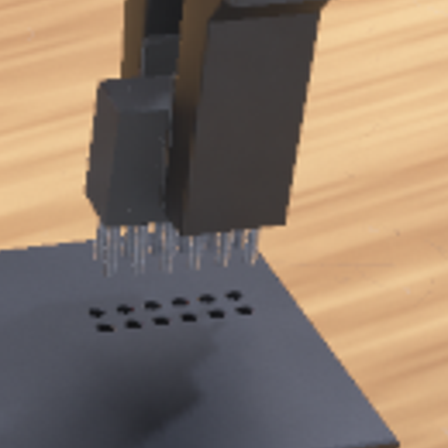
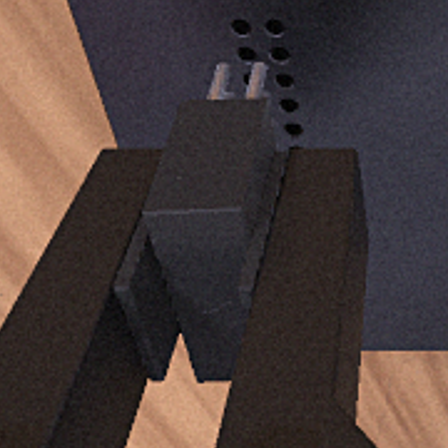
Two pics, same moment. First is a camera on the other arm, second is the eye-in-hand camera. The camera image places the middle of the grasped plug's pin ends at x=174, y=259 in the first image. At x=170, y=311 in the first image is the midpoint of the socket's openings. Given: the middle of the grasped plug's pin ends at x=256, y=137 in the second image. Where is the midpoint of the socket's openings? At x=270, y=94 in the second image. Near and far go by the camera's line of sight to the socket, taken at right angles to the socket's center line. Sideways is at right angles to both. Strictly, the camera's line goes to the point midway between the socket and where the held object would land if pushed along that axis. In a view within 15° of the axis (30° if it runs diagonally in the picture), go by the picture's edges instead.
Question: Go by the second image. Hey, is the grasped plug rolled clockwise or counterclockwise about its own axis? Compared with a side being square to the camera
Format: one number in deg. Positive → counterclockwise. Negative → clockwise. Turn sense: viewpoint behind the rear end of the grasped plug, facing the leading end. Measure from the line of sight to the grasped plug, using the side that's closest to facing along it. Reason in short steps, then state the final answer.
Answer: Across its leading end, its midline runs from x=232, y=137 to x=280, y=136
Square to the camera, that would run from x=232, y=132 to x=279, y=142
So it's rolled about 19° counterclockwise
Answer: 19
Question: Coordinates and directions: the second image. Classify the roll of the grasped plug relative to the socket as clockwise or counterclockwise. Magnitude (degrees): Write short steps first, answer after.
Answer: Across its leading end, its midline runs from x=232, y=137 to x=280, y=136
Matched to the socket, that would run from x=232, y=137 to x=280, y=136
So it's rolled about 0°
Answer: 0 deg
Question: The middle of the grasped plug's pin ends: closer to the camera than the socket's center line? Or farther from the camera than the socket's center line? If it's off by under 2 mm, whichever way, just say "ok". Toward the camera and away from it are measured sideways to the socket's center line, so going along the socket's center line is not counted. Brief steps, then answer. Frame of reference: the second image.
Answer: The second image: leading end at x=256, y=137, socket at x=270, y=94
The first image: leading end at x=174, y=259, socket at x=170, y=311
Let g be the gap along the axis, d the offset away from the second image's camera, and s the offset to the right in the second image
s ≈ -0.2 mm
In the second image it looks 6.8 mm out along the axis: 0.65 g + 0.76 d = 6.8
In the first image it looks -0.2 mm across the axis (right is positive): -1.0 d + 0.01 s = -0.2
Solving: g = 10.2 mm, d = 0.2 mm
Answer: ok
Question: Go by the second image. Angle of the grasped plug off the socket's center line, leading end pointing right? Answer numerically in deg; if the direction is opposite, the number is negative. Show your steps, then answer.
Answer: Leading end at x=256, y=137
30 mm back along its center line: x=220, y=289
If it were straight, that would be at x=208, y=295
The difference has a component of 10.1 px right
At about 8.21 px/mm, that's 10.1 / 8.21 = 1.2 mm
Its rear end leans asin(1.2 / 30) = 2° that way, so its leading end points left
Answer: -2
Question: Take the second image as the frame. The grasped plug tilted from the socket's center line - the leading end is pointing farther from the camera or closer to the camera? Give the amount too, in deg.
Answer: Farther, 3 deg
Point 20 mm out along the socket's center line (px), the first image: x=180, y=209
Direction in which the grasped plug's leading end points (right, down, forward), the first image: [-0.05, 0.73, 0.68]
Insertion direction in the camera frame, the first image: [-0.01, 0.77, 0.64]
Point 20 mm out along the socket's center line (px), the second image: x=244, y=182
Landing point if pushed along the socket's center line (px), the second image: x=269, y=94
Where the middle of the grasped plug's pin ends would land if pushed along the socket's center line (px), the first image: x=169, y=310
